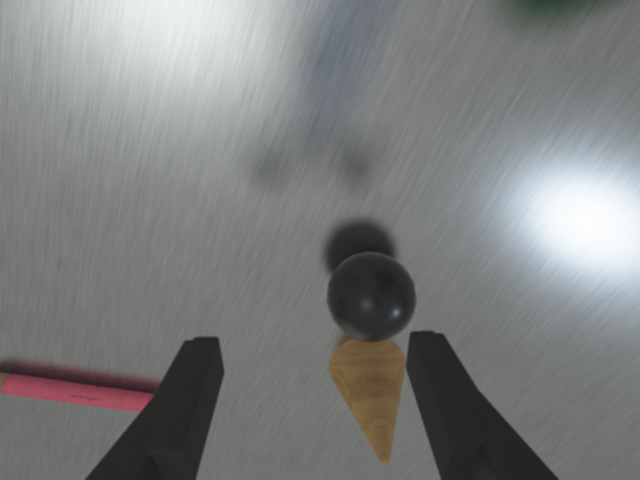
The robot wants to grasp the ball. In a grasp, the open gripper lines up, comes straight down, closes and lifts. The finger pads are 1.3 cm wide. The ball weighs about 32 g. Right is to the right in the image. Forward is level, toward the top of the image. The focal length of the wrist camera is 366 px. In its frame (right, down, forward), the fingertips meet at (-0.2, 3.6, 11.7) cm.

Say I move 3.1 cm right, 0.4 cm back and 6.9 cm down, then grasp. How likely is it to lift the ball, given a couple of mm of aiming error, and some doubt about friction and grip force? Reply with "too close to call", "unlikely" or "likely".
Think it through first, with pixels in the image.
Open fingertips: (317, 259) and (435, 257)
Their height above the table: 2.6 cm
Way in: clear.
The fingers overlap it by 1.2 cm from their tips.
They meet a corner or a slope.
That's too steep for friction to hold.
Answer: unlikely

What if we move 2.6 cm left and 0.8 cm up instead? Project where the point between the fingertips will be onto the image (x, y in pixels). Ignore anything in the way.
(227, 374)
